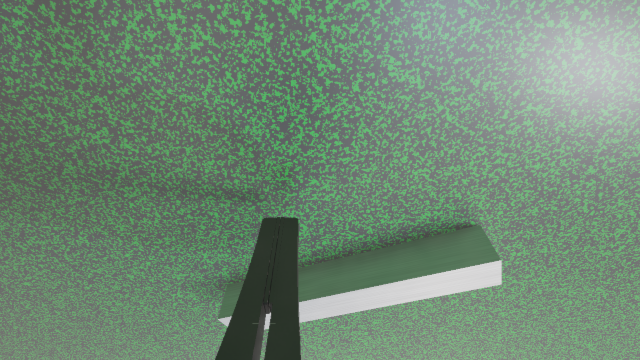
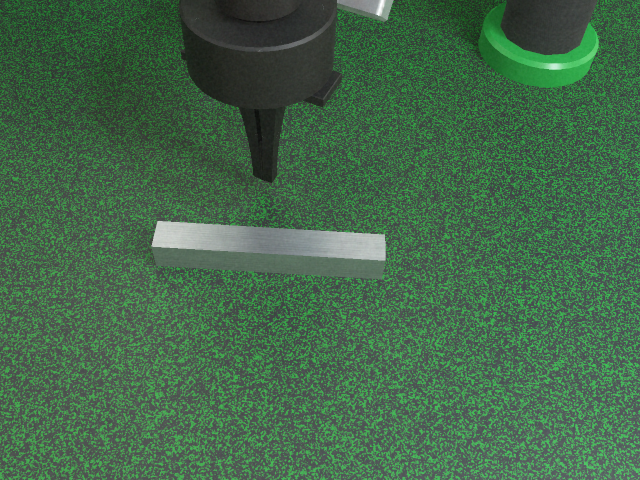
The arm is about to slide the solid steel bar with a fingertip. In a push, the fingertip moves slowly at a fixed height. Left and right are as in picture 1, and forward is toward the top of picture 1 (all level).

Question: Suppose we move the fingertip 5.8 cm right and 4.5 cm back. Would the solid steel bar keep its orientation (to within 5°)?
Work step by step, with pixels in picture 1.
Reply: The push goes from [281, 222] to [408, 285].
In picture 1, it goes mostly right.
The center of mass is at [347, 284]. Projected to the push's height, it's at [347, 289].
The push's line passes above the center of mass.
Pushing right, above the center of mass, turns it clockwise.
Answer: No.
